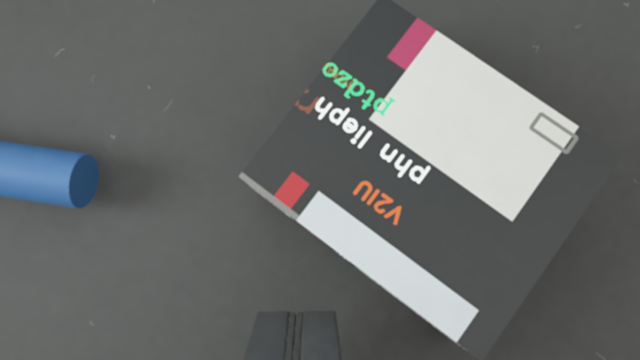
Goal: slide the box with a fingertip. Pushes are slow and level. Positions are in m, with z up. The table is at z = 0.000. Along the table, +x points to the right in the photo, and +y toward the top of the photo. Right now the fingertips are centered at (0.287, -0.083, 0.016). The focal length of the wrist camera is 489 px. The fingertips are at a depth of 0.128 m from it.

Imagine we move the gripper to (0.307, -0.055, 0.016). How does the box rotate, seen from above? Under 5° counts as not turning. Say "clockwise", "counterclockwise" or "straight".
straight

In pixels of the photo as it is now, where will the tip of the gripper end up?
(373, 233)

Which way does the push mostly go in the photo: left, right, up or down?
up

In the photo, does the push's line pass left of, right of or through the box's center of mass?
Through it

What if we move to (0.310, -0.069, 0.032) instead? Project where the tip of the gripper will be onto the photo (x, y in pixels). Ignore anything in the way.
(391, 288)
